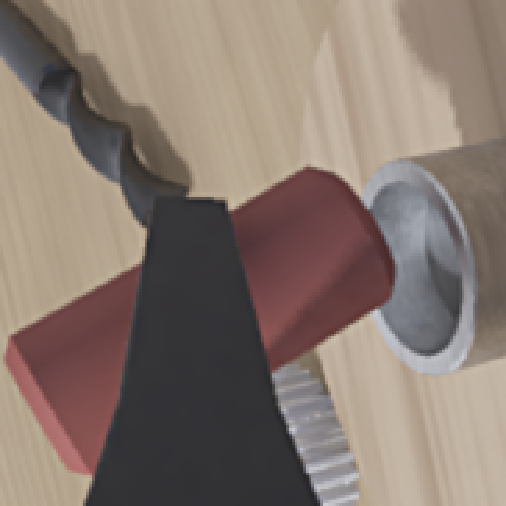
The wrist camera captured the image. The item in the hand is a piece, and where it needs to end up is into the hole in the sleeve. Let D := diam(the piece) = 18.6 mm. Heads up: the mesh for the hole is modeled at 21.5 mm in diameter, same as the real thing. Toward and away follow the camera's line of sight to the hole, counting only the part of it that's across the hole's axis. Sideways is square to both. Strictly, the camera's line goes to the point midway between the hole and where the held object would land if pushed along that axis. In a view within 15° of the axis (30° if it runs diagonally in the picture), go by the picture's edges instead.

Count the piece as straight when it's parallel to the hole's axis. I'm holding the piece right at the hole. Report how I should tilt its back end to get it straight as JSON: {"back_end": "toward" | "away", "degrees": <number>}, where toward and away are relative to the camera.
{"back_end": "toward", "degrees": 15}
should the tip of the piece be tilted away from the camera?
yes
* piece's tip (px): x=361, y=225
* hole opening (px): x=411, y=269
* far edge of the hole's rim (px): x=368, y=278
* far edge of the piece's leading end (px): x=344, y=225
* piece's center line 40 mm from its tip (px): x=59, y=402
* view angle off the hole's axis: 60°
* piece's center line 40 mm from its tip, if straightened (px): x=30, y=290
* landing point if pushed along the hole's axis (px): x=406, y=215
